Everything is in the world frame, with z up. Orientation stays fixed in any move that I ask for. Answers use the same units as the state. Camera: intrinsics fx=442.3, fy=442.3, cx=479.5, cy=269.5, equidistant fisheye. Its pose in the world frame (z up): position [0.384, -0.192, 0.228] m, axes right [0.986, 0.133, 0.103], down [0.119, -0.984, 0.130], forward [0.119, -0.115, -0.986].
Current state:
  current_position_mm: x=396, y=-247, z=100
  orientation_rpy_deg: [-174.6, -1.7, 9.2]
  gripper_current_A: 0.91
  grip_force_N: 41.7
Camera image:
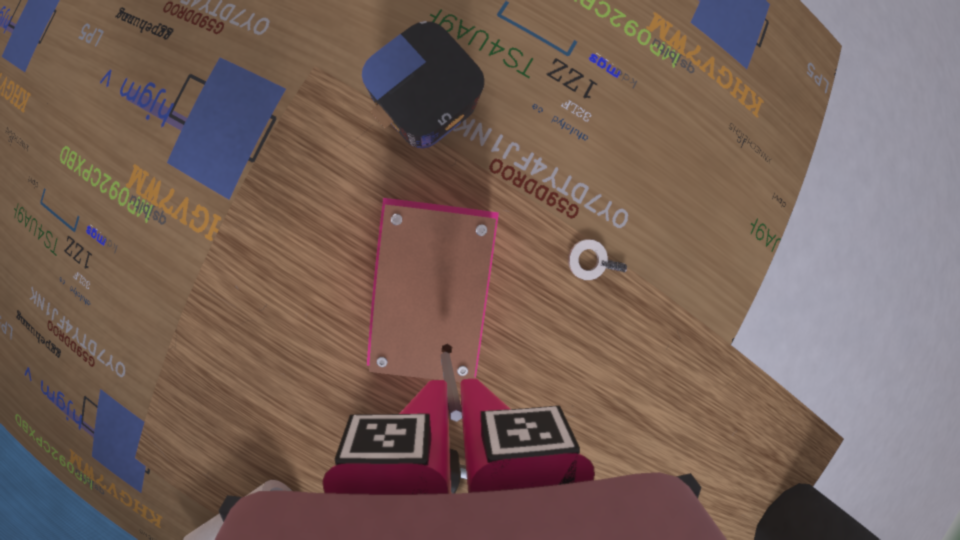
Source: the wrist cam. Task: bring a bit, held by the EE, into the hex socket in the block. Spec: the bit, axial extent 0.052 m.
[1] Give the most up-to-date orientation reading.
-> [-174.6, -1.7, 9.2]
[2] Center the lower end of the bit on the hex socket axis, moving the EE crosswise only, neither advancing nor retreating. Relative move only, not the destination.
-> x=1, y=0, z=0
